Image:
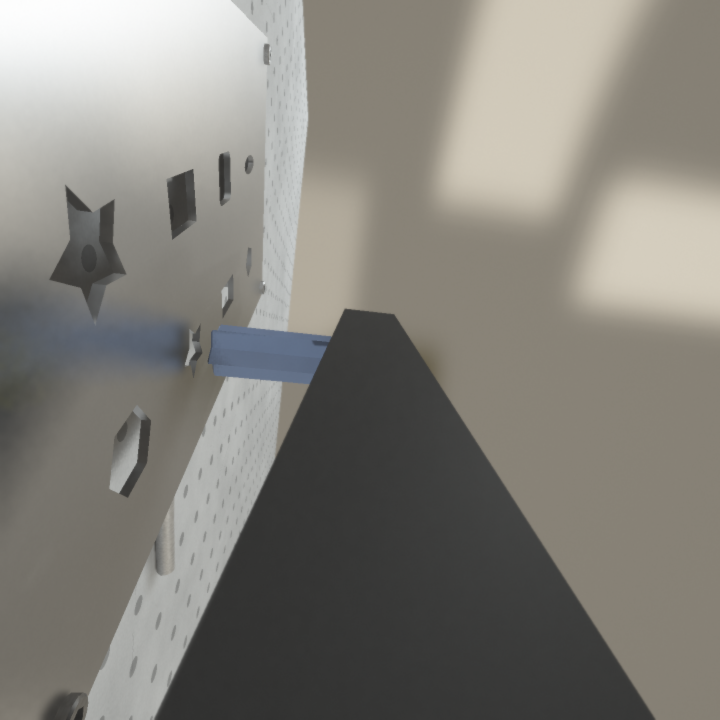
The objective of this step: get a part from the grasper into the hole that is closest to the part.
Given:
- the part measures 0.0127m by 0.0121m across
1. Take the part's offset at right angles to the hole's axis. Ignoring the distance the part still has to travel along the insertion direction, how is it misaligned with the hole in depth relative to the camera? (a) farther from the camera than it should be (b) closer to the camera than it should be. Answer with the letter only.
a

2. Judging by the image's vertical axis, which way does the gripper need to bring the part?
Down
